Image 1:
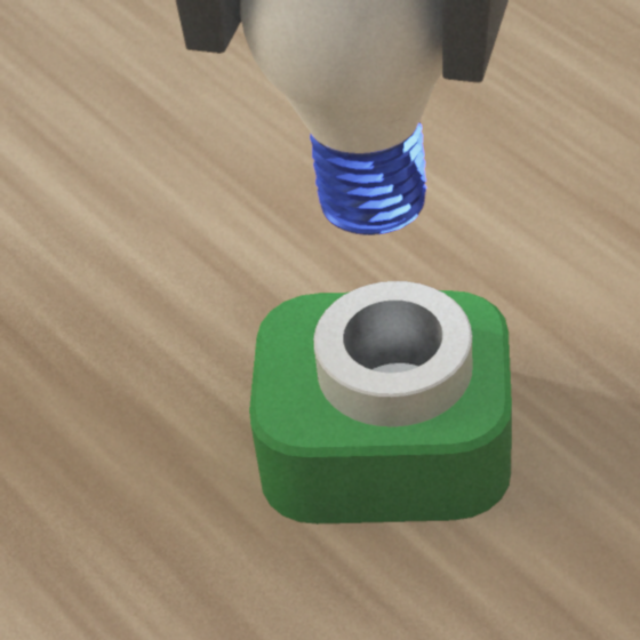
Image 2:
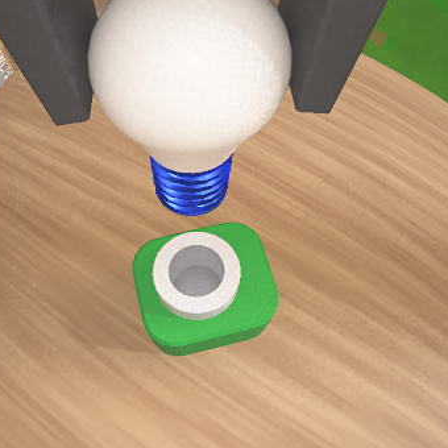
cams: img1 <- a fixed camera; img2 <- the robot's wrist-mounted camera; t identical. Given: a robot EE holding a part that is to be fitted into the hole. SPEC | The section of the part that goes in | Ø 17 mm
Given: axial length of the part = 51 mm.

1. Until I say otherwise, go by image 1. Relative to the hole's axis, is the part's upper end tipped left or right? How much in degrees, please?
left, 1 degree
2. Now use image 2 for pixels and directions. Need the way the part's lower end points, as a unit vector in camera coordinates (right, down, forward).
[-0.01, 0.29, 0.96]
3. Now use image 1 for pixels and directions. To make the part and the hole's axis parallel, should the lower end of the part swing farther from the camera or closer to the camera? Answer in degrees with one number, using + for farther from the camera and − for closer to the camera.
1
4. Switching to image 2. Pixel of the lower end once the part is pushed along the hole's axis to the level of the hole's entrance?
(195, 252)
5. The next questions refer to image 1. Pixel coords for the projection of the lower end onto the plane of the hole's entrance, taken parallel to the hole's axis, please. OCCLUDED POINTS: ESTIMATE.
(385, 360)
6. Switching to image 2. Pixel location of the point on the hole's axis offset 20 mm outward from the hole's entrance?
(194, 241)
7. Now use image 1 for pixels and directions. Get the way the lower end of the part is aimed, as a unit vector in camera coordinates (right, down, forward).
[0.00, 0.69, 0.73]
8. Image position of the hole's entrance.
(392, 335)
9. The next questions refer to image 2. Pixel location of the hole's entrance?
(196, 270)
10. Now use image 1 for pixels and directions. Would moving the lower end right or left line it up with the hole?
right
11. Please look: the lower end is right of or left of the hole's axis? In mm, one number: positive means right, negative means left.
-1.6
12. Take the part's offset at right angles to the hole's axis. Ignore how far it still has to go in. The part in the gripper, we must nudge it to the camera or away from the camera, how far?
Away from the camera, 5.7 mm.
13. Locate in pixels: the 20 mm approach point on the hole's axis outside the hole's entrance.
(387, 253)
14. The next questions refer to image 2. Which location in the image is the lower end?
(191, 186)
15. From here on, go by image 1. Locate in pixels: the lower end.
(373, 201)
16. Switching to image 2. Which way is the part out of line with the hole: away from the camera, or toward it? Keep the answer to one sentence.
It is out of line away from the camera.
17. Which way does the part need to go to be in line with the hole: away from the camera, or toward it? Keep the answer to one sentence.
It needs to go toward the camera.
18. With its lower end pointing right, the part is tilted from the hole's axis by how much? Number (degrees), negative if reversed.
-1
